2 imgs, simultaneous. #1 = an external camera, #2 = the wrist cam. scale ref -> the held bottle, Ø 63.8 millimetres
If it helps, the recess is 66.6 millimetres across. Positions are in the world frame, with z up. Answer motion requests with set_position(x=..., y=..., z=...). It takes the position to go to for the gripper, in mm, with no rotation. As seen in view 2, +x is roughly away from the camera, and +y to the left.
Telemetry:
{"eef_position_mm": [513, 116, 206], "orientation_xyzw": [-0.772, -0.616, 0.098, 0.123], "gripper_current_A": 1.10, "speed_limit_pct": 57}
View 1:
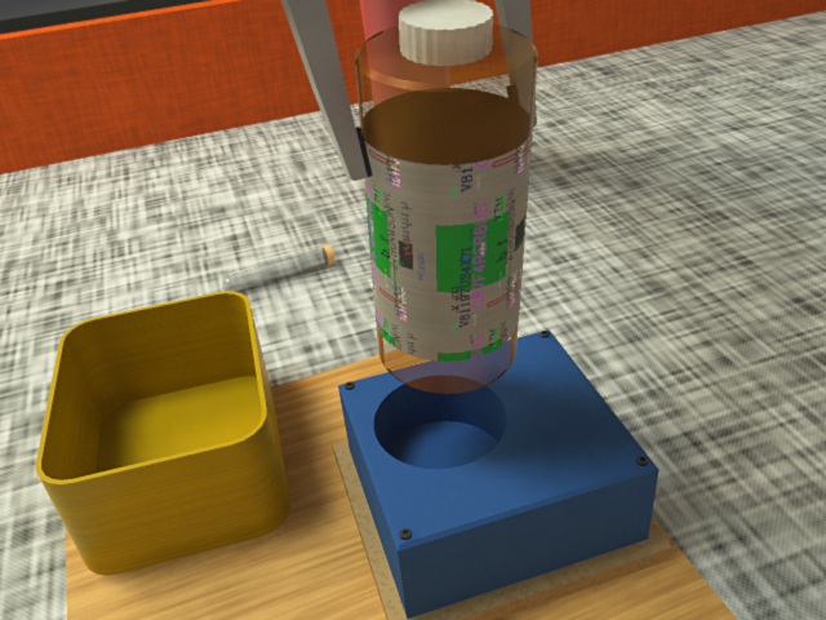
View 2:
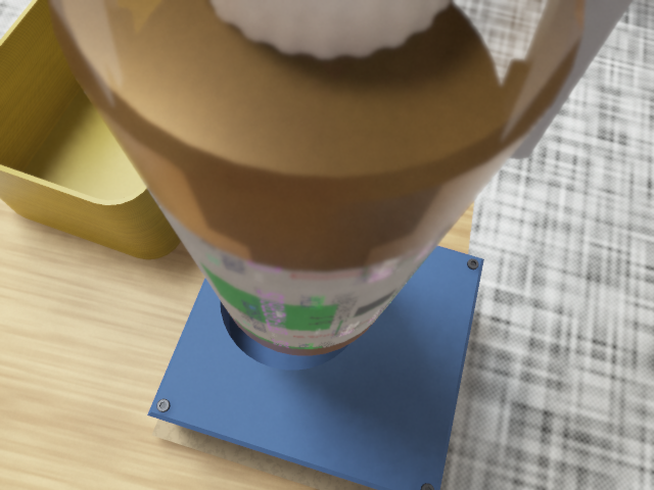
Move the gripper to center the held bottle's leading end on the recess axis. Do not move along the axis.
set_position(x=517, y=120, z=206)
